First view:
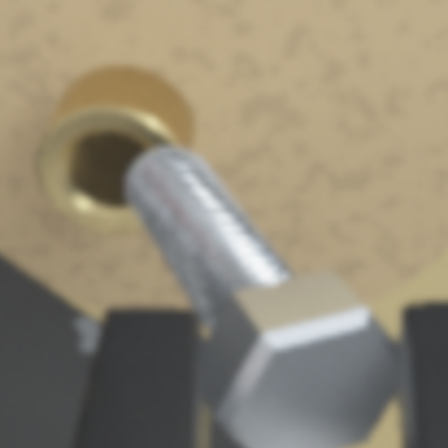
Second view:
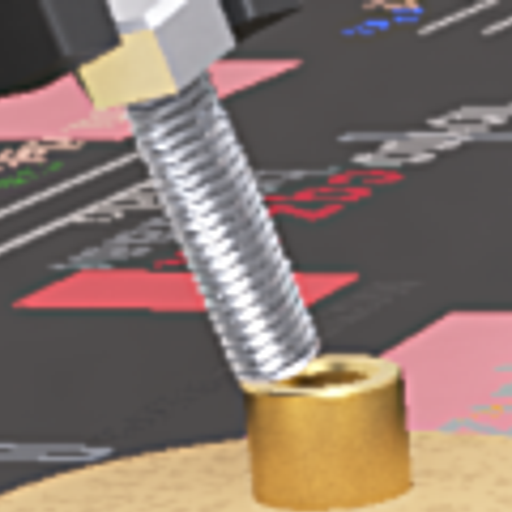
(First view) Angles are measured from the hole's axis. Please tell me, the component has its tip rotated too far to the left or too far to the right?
Too far to the left.

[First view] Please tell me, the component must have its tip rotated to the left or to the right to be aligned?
To the right.

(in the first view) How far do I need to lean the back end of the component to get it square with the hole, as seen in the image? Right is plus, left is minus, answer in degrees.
-21°

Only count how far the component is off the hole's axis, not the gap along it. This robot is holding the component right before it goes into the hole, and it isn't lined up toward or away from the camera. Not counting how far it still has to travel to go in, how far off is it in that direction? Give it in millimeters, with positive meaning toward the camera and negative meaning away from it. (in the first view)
+2.3 mm

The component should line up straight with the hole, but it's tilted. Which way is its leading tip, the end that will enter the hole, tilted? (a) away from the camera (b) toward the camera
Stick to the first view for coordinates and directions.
a

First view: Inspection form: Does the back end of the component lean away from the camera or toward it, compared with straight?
The back end leans 6° toward the camera.

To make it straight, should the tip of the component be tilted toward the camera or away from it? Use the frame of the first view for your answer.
The tip should be tilted 6° toward the camera.

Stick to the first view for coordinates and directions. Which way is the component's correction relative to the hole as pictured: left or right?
Left

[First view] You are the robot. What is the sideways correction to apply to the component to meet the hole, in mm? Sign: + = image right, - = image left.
-6.4 mm

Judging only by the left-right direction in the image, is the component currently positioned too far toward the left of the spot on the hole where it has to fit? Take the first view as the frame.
No
